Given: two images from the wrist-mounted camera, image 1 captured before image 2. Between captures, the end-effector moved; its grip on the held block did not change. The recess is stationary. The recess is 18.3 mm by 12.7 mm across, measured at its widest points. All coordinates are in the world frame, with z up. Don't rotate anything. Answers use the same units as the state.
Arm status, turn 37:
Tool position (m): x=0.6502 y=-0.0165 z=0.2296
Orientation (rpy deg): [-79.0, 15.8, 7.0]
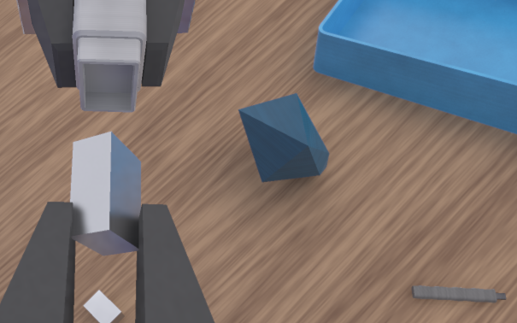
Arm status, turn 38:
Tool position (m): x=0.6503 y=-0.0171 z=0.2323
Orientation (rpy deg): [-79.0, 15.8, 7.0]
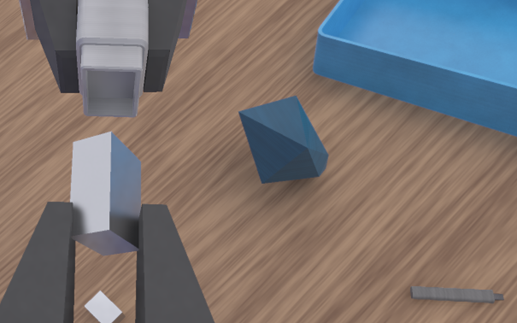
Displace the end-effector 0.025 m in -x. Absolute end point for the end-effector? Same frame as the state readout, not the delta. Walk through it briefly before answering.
Now at x=0.6503 y=-0.0171 z=0.2323
Move by x=-0.0250 y=0.0000 z=0.0000
x: 0.6503 - 0.0250 = 0.6253
y: -0.0171 + 0.0000 = -0.0171
z: 0.2323 + 0.0000 = 0.2323
Answer: x=0.6253 y=-0.0171 z=0.2323
